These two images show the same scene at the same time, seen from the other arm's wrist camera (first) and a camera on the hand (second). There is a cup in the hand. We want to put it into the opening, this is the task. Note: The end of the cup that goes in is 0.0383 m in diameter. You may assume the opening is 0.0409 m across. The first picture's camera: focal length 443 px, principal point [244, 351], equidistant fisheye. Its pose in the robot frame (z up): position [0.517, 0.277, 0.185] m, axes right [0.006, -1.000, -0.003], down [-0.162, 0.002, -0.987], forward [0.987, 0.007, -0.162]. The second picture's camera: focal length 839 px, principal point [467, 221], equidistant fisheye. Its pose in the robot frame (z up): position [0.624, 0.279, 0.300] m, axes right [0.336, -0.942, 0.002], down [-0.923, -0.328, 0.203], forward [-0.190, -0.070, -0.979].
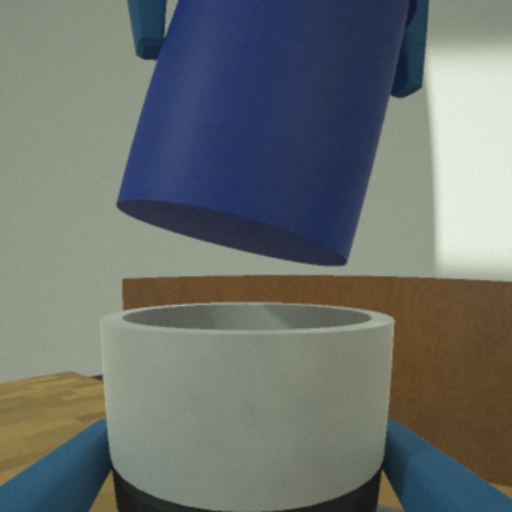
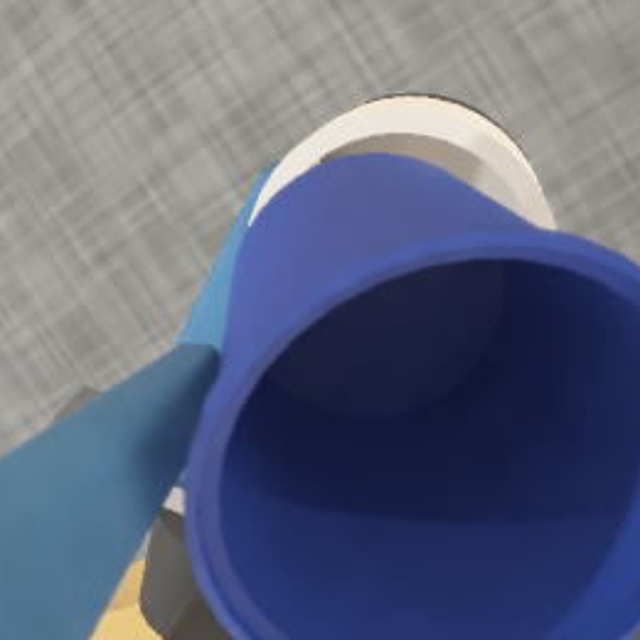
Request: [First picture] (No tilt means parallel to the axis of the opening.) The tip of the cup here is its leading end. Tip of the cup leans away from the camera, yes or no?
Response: No
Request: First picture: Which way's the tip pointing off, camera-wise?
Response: Toward the camera.
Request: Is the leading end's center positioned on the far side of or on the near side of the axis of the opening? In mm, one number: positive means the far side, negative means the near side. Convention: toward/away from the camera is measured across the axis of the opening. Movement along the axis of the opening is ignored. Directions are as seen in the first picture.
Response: -0.6
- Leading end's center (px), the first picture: [231, 235]
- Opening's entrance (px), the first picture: [247, 313]
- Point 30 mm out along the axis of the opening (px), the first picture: [247, 135]
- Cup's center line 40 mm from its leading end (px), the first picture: [286, 33]
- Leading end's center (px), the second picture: [373, 293]
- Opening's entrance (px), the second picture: [400, 269]
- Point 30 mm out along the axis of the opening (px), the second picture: [380, 341]
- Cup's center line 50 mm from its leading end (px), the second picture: [468, 487]
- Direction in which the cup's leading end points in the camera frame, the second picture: [-0.25, -0.23, 0.94]
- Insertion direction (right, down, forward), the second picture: [0.00, -0.22, 0.97]
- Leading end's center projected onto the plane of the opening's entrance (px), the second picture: [383, 267]
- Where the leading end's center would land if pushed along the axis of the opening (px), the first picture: [231, 313]
